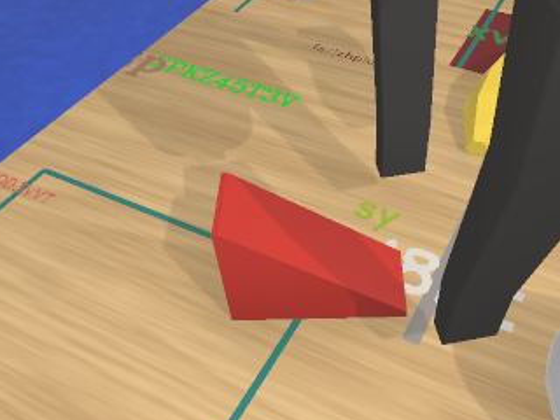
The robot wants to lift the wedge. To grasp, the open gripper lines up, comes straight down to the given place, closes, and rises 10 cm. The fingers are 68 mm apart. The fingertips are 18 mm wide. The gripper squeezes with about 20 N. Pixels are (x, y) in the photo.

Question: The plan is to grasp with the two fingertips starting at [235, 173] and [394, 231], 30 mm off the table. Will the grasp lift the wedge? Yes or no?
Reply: No
